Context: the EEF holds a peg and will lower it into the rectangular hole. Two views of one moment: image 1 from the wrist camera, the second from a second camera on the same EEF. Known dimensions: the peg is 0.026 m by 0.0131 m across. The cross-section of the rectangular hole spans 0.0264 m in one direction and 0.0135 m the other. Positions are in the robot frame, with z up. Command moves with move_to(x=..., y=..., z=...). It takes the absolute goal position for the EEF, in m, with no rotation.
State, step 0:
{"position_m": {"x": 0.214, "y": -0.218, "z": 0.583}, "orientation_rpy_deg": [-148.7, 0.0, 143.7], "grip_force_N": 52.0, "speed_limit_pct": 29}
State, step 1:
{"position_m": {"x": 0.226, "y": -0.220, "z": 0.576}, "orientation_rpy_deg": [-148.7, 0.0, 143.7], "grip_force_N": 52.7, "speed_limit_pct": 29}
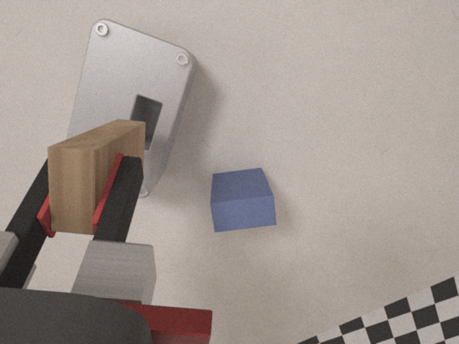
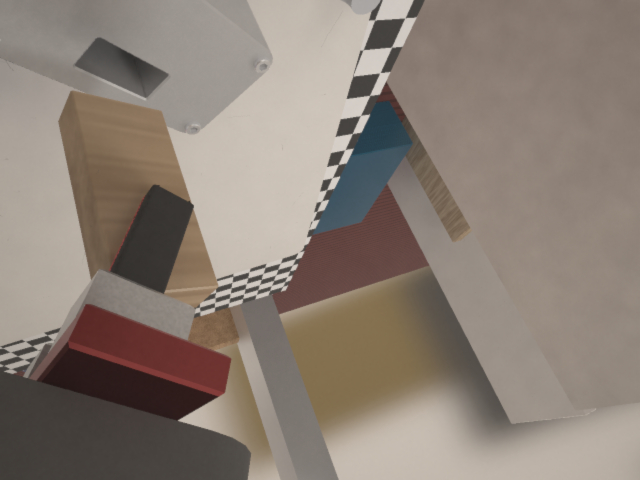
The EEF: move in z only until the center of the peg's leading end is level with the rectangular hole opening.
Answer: move_to(x=0.226, y=-0.220, z=0.554)
